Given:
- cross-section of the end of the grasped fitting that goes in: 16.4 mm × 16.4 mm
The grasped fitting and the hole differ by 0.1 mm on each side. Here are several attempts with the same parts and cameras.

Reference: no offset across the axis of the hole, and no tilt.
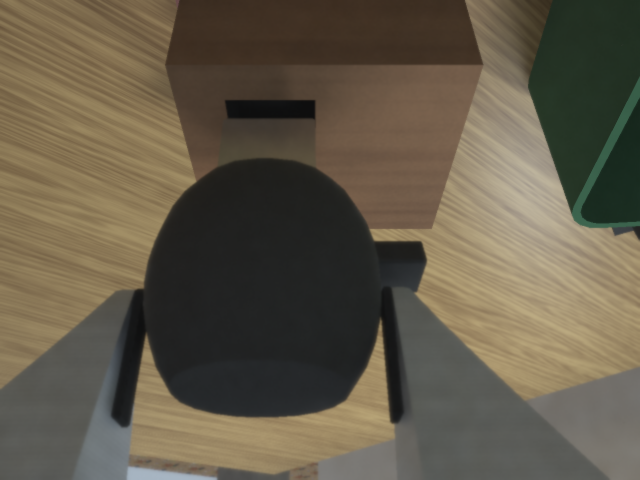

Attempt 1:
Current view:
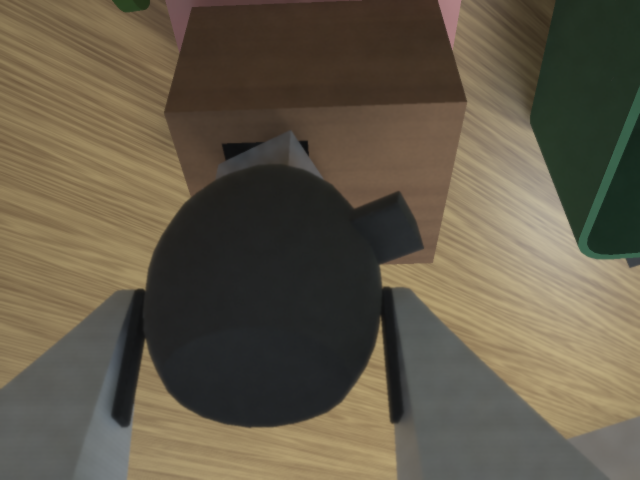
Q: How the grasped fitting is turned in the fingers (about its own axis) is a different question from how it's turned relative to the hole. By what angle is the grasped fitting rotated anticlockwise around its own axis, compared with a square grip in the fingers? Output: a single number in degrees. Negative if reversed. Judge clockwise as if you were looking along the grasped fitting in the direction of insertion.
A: +29
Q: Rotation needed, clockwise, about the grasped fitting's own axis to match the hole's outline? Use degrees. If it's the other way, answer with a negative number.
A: +26
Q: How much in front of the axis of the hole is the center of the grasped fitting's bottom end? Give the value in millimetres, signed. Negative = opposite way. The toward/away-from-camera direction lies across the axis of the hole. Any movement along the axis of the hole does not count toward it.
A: +1.0
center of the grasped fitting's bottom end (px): (276, 175)
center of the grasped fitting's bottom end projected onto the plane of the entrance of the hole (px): (276, 170)

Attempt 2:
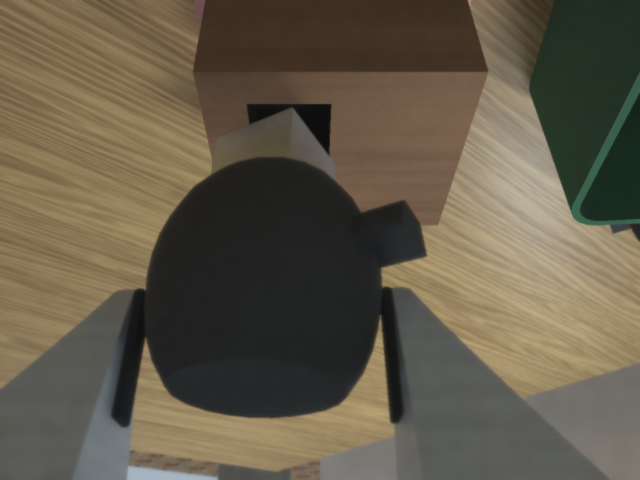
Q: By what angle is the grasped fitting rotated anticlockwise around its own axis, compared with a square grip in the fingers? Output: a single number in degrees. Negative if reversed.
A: +29
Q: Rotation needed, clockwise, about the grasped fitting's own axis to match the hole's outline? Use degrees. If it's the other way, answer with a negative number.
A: +29
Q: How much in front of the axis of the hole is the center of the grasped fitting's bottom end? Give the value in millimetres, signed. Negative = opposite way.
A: +5.1
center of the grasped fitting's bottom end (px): (278, 148)
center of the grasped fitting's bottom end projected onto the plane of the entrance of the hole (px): (279, 115)

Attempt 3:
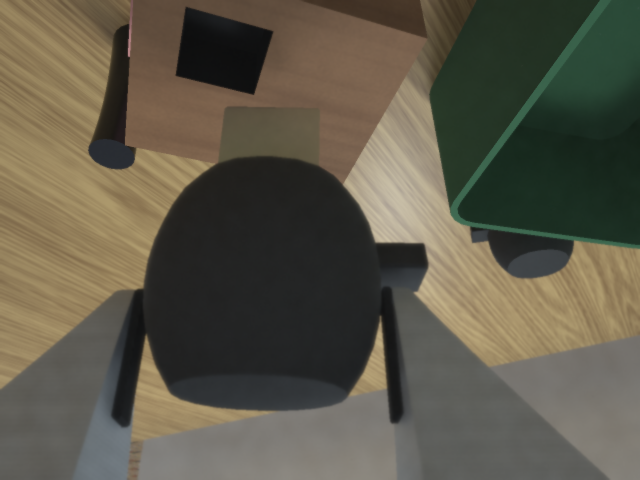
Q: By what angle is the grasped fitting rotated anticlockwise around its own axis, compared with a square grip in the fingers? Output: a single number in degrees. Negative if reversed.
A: 0
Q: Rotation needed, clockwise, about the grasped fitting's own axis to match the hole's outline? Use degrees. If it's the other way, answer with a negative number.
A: +18
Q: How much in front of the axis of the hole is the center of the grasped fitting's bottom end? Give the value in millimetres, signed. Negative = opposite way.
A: -1.6
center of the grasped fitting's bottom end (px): (275, 135)
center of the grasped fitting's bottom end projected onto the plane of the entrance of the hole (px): (278, 68)

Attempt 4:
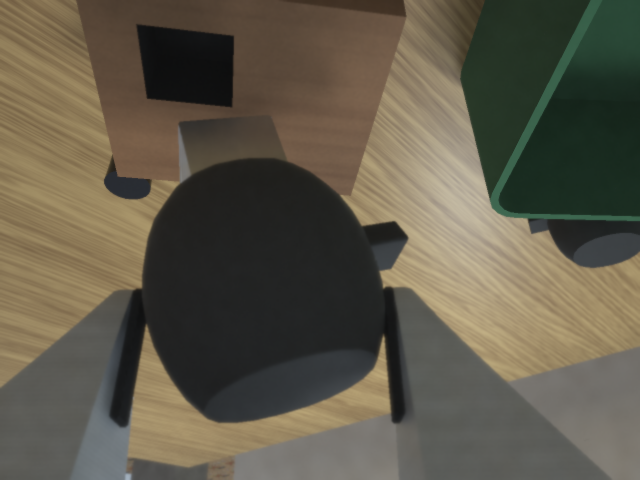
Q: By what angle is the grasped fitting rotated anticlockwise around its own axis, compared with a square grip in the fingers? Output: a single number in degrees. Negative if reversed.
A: -11
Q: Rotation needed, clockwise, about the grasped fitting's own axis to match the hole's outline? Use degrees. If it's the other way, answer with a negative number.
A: -3
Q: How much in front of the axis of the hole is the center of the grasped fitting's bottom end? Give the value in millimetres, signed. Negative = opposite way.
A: -7.0
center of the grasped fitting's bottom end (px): (222, 148)
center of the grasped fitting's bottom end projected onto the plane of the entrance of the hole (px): (227, 105)

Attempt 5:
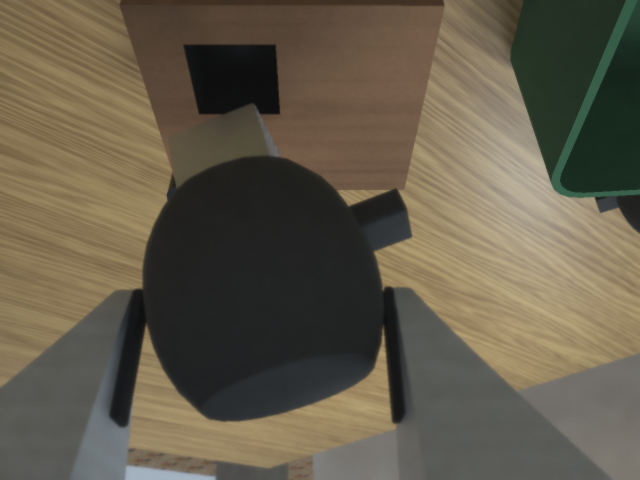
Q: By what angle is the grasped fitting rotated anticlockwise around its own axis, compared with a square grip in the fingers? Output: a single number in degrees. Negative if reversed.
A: +15
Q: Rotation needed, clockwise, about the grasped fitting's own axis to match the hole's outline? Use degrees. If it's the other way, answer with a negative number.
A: +15
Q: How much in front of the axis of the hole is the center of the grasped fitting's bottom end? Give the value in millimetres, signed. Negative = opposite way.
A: -4.8
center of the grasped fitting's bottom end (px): (227, 145)
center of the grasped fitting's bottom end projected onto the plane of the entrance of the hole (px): (232, 100)

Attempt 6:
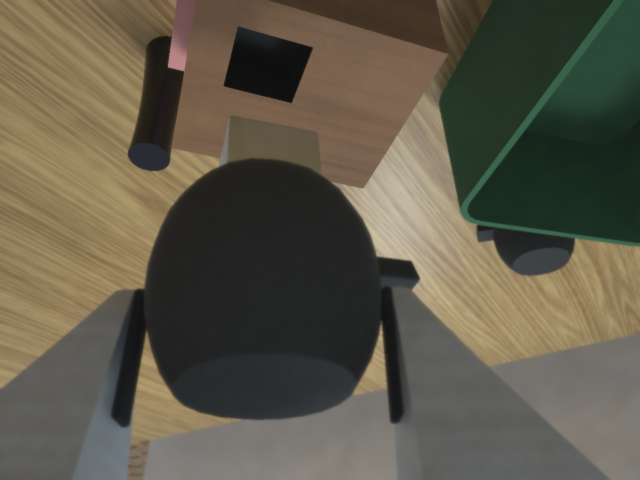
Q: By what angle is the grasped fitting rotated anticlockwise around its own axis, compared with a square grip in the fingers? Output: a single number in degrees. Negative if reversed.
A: -16
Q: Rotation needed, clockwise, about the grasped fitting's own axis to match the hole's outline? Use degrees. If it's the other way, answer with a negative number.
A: +2
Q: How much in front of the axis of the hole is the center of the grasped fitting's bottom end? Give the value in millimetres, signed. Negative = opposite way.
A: +2.2
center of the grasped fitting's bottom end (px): (265, 153)
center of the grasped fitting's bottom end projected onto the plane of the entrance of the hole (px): (270, 59)

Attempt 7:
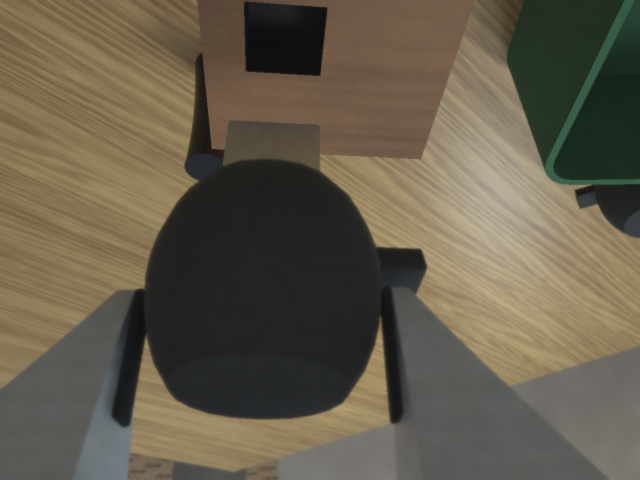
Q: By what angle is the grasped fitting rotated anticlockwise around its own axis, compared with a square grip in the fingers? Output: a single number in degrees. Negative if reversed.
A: -4
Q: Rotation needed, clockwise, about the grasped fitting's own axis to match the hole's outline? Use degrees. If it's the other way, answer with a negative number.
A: +1
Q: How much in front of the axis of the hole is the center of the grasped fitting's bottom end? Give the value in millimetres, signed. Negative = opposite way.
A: -7.0
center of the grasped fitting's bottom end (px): (274, 153)
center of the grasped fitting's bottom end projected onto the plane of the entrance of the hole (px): (277, 68)
